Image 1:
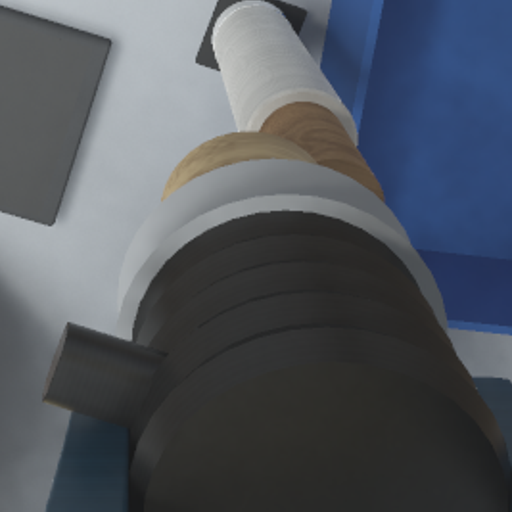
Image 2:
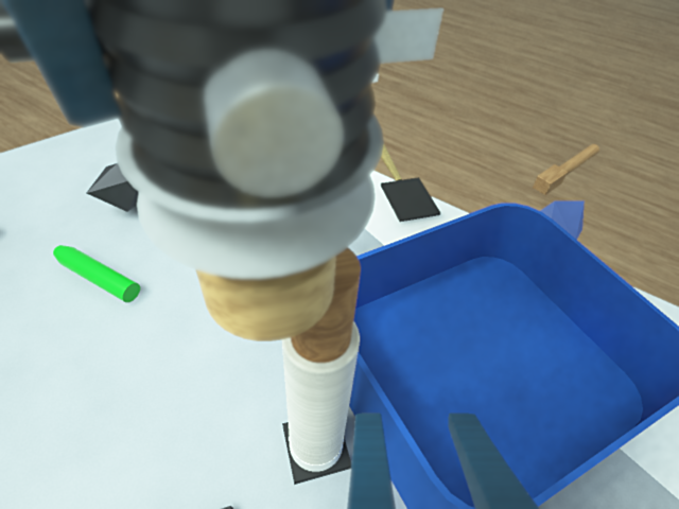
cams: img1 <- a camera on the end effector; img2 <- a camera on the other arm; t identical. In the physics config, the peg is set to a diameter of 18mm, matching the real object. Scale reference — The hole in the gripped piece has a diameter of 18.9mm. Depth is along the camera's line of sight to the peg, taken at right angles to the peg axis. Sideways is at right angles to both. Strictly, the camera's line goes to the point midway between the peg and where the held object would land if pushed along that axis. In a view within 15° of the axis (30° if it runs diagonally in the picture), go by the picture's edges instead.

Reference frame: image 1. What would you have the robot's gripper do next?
Move the gripped piece 14 mm right and 5 mm away from the camera. Then guide it straight on.
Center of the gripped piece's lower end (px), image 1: [246, 212]
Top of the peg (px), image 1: [331, 208]
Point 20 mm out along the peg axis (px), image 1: [358, 264]
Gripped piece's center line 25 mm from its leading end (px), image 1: [265, 286]
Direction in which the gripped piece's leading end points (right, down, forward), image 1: [0.01, -0.25, 0.97]
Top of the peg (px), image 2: [323, 266]
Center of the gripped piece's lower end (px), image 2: [269, 286]
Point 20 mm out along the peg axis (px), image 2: [326, 205]
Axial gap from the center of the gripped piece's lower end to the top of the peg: 2 mm
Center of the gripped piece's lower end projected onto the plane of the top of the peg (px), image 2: [270, 292]
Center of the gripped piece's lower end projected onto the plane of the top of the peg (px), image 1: [244, 207]
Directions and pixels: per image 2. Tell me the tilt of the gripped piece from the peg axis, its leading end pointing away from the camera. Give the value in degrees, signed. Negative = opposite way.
0
